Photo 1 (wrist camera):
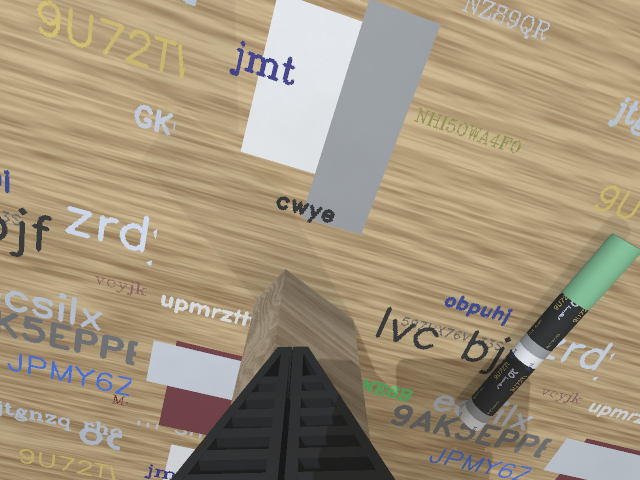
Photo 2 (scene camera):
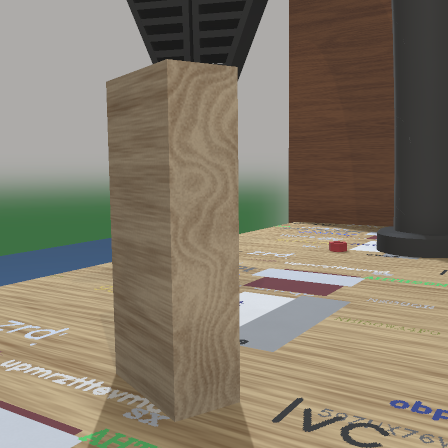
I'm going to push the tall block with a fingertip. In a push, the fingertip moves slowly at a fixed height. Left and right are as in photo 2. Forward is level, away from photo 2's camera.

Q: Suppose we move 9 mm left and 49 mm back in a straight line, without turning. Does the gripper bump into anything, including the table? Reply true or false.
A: true
